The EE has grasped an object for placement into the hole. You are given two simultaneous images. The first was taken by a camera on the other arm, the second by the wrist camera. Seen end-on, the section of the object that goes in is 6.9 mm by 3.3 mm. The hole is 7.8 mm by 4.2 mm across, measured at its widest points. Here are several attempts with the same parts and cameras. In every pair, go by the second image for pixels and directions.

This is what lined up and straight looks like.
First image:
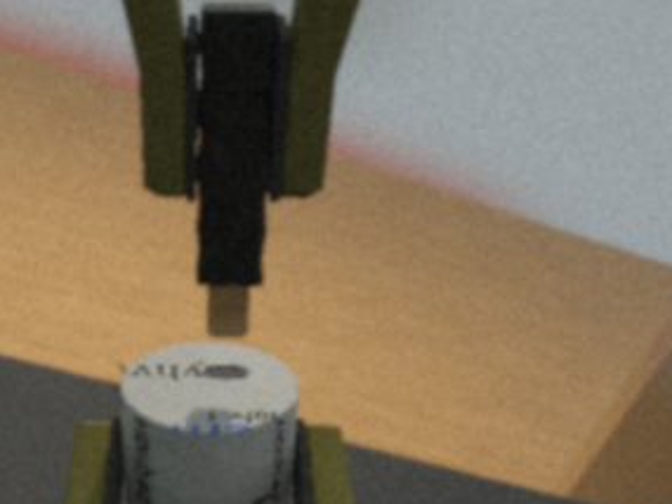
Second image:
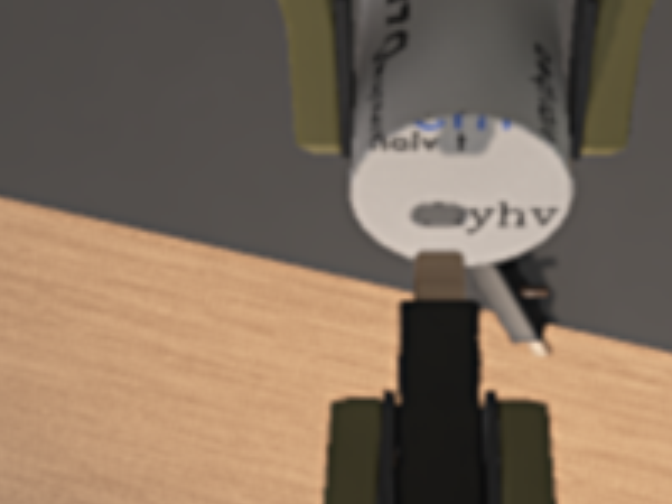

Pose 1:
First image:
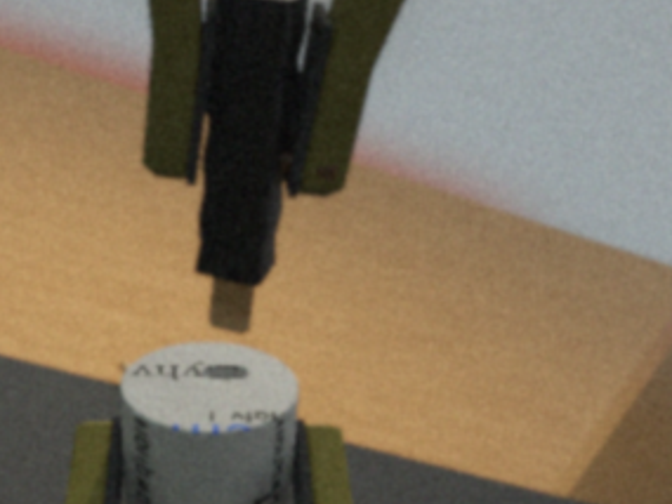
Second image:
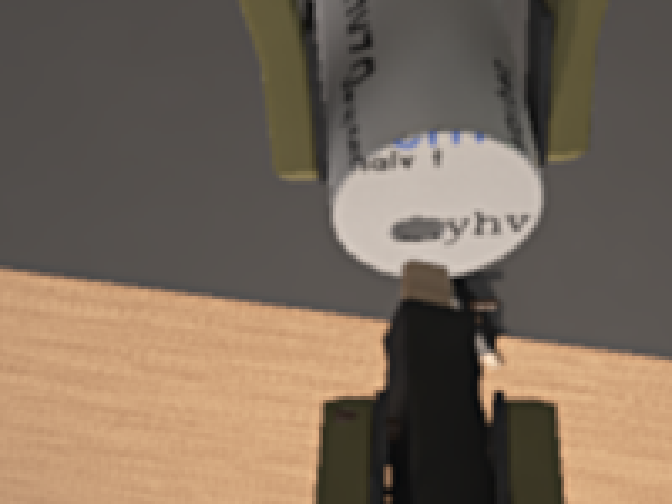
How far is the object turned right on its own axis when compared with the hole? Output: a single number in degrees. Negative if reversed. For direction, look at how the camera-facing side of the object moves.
20.0
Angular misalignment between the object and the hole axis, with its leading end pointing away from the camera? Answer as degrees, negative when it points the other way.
5.1
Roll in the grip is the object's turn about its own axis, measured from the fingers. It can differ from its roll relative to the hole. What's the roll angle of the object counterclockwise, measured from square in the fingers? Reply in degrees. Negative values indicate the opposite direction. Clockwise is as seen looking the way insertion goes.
-19.5
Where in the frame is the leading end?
(425,270)
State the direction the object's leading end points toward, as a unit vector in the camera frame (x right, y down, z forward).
[-0.04, -0.78, 0.62]
